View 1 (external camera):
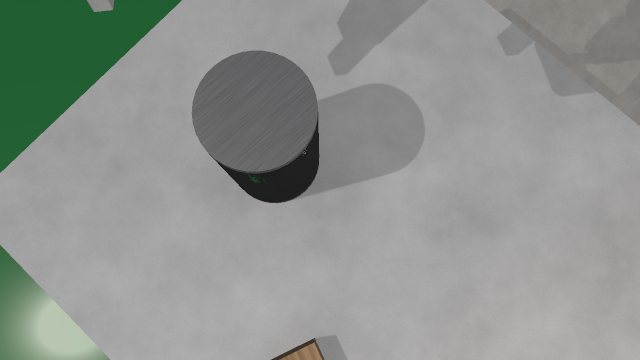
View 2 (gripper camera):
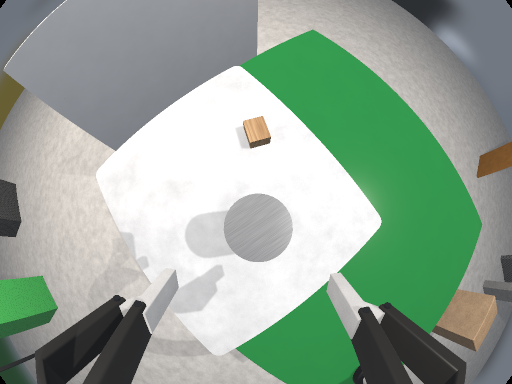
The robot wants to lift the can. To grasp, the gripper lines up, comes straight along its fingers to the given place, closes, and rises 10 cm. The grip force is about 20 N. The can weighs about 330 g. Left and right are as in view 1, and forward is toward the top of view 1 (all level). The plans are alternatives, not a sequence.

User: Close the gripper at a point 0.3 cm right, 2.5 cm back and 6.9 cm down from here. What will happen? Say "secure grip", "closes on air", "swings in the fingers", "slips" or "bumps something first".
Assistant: secure grip

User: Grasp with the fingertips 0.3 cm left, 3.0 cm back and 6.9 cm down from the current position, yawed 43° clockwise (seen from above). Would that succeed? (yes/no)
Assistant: yes

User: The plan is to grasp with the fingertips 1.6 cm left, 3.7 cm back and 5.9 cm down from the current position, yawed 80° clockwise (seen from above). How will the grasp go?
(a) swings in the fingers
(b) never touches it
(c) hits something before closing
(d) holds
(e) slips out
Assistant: d

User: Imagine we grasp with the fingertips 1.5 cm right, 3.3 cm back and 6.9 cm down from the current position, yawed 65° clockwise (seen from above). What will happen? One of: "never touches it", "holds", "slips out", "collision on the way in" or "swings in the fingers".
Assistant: holds

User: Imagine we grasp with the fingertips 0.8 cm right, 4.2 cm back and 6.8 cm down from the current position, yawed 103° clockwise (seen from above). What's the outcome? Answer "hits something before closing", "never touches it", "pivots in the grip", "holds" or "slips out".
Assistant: holds
